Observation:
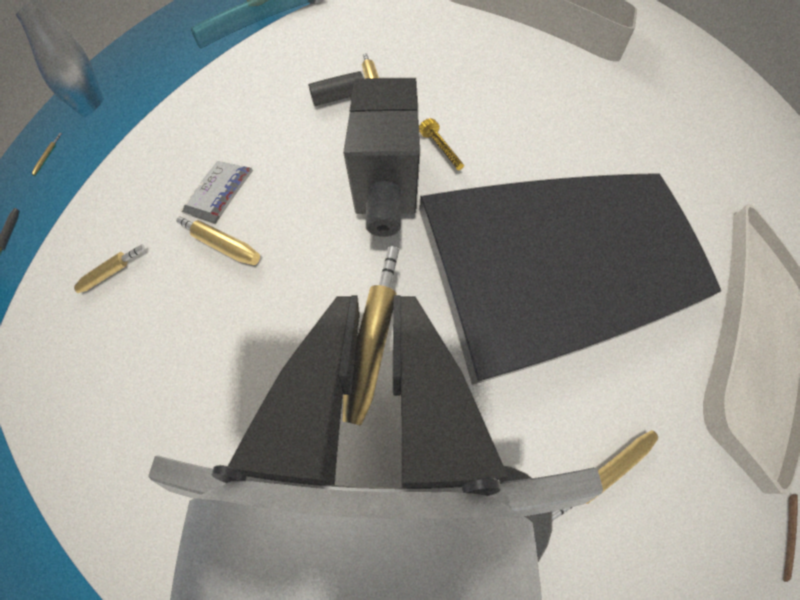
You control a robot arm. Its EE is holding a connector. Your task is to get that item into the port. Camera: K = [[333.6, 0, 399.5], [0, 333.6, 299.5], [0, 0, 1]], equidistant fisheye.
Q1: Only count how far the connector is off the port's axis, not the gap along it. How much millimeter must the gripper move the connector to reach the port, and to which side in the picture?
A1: 3.4 mm to the left
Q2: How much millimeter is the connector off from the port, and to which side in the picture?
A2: 3.4 mm to the right
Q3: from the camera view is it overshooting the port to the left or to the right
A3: to the right
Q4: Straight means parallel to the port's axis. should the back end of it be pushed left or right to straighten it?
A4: right
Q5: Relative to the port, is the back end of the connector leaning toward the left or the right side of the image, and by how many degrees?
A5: Toward the left side, 12 degrees
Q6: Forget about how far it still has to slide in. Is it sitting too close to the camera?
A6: Yes
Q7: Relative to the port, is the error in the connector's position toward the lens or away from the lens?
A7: Toward the lens
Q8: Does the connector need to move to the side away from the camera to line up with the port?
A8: Yes
